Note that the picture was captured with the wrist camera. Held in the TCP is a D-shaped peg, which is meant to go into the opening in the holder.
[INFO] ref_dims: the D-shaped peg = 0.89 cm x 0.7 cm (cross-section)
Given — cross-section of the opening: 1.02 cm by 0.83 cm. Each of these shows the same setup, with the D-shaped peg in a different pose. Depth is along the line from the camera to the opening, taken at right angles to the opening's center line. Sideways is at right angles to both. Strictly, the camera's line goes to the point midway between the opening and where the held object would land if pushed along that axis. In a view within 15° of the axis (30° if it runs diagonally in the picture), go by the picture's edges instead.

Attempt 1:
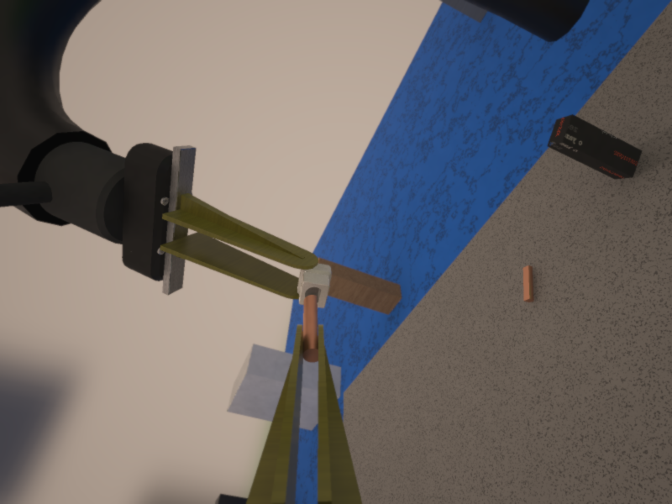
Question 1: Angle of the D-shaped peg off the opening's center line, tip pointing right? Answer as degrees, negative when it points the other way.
-1
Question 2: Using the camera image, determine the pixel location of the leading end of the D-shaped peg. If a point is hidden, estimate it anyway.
[312, 301]
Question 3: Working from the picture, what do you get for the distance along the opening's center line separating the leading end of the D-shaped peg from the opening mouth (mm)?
10.0 mm

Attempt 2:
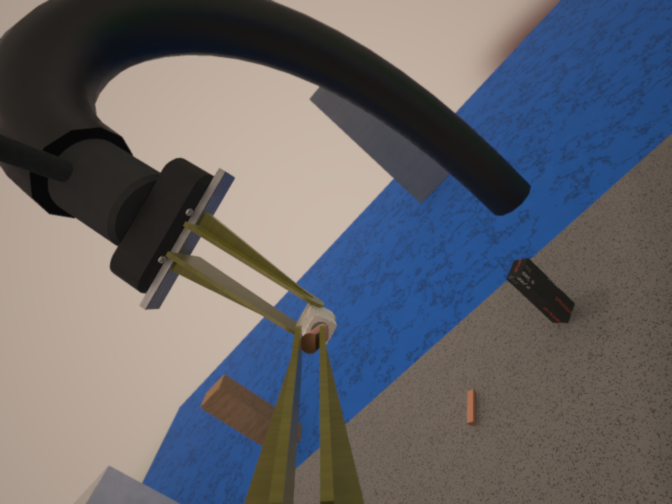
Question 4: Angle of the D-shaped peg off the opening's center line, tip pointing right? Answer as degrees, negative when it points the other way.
12
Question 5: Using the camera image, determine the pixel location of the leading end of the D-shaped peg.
[323, 332]
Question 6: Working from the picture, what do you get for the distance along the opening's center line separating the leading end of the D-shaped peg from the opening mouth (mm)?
7.8 mm

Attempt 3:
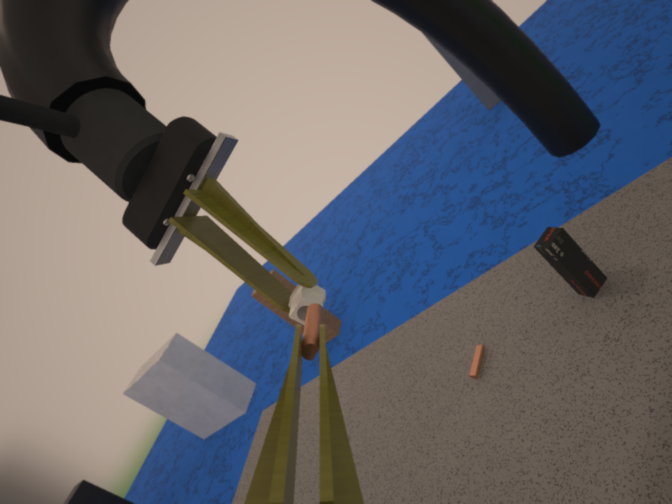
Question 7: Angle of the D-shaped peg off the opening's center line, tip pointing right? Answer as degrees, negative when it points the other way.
2
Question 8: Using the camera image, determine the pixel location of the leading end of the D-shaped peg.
[315, 310]
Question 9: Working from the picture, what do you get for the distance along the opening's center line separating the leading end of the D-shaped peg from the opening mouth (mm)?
13.5 mm

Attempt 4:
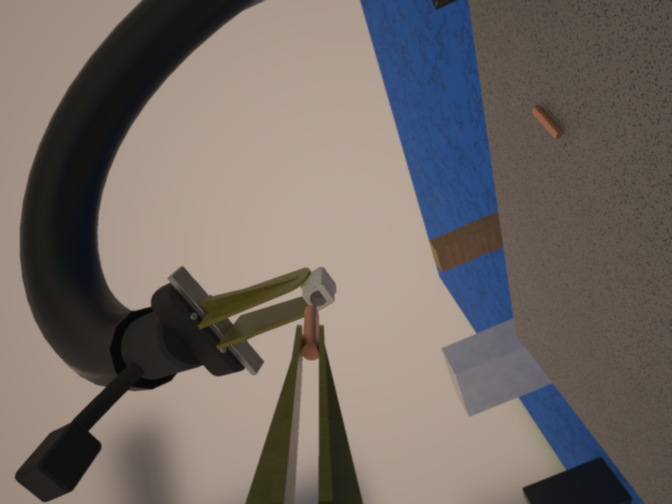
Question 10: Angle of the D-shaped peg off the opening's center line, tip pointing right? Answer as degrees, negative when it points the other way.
0
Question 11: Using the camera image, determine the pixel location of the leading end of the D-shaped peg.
[313, 311]
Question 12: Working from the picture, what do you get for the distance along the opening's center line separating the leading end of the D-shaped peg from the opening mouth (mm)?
24.6 mm

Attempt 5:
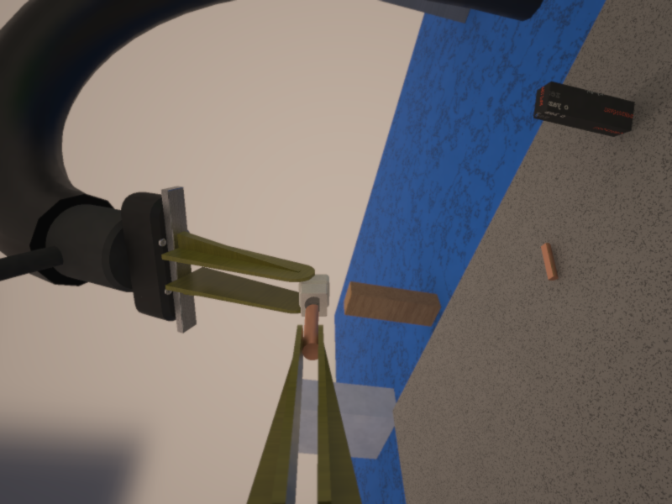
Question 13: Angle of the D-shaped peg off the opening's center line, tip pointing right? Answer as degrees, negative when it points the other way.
0
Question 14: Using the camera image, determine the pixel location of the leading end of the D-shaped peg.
[313, 311]
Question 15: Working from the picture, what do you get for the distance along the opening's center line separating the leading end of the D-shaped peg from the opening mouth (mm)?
7.8 mm

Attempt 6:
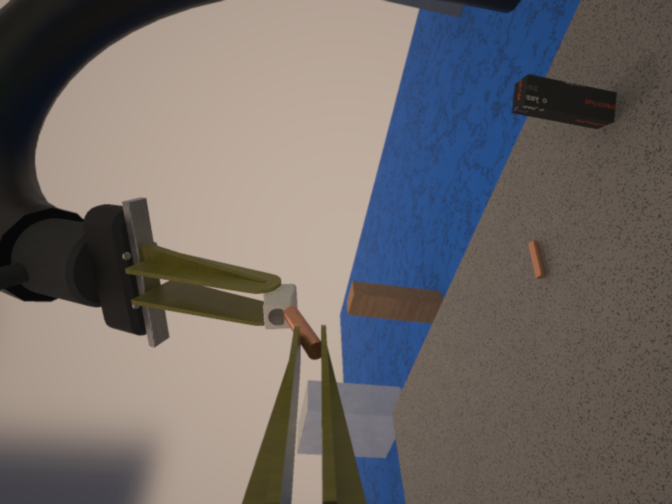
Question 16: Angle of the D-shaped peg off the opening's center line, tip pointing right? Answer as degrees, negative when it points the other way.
-21
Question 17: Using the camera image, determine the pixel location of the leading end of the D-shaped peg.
[291, 313]
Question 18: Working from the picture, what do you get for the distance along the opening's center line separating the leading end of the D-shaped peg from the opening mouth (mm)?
1.4 mm

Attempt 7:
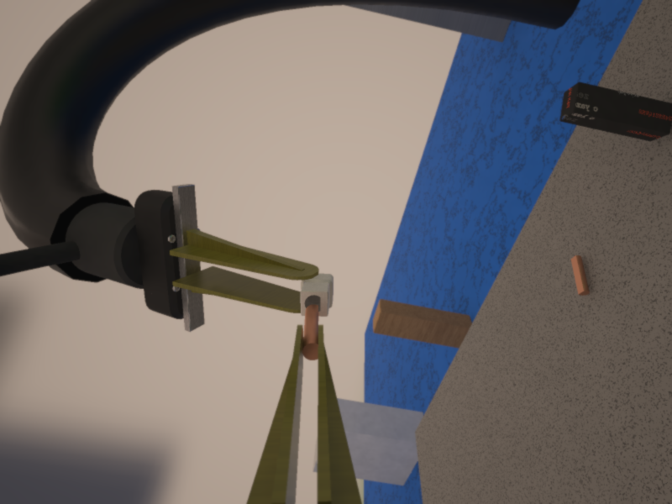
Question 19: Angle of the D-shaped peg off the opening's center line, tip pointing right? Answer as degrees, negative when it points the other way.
-5
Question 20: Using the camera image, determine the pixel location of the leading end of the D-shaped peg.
[313, 311]
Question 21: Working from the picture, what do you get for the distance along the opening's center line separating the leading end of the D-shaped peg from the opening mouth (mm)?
0.9 mm

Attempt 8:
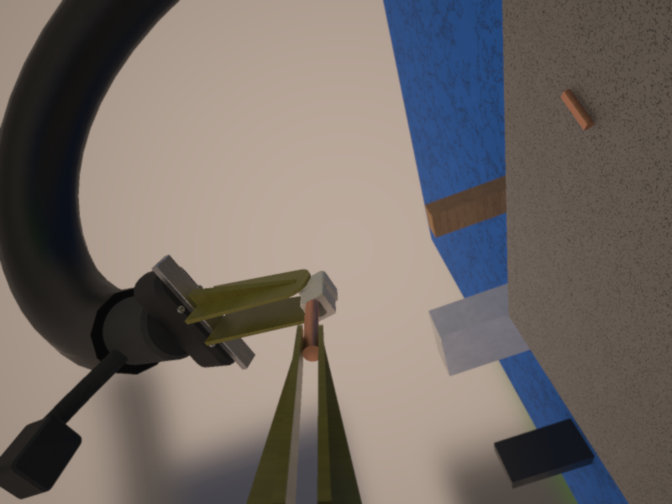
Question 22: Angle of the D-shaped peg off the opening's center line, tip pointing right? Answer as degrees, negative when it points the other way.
0
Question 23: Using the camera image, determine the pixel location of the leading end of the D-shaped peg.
[313, 306]
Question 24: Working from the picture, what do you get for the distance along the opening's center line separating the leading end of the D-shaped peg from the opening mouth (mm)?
3.0 mm
